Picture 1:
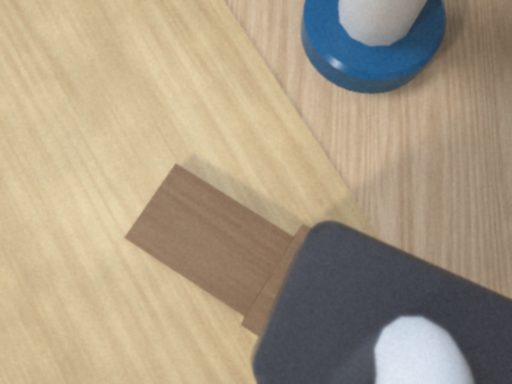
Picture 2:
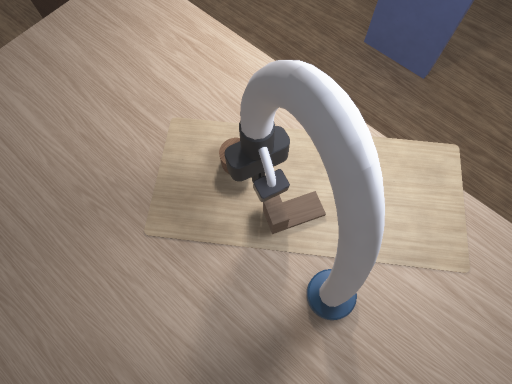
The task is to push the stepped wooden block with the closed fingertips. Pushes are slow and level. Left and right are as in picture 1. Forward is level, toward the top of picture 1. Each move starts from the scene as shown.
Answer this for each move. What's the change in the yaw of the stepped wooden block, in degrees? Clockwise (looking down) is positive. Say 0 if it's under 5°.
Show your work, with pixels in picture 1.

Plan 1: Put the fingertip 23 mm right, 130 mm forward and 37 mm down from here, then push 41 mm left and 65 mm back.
Center of mass: (268, 274)
Path: (277, 181) to (206, 292)
Looking along the push, its line passes 24 mm right of the center of mass.
Pushing on the right turns it counterclockwise.
Answer: -59

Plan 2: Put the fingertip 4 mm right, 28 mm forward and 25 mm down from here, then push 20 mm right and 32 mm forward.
Center of mass: (268, 274)
Path: (245, 364) to (283, 302)
Looking along the push, its line passes 15 mm right of the center of mass.
Pushing on the right turns it counterclockwise.
Answer: -16
